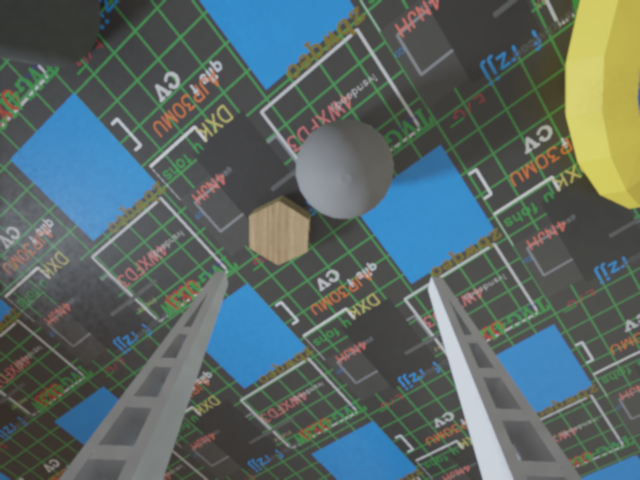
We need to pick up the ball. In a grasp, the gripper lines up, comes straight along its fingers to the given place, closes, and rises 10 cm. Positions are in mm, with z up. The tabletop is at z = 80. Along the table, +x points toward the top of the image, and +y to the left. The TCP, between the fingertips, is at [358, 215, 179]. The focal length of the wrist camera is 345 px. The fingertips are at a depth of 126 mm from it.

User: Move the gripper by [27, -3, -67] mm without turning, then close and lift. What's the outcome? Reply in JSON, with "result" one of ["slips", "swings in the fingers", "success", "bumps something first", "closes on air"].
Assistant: {"result": "success"}

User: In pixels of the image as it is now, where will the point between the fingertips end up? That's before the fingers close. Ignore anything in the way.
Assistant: [334, 177]
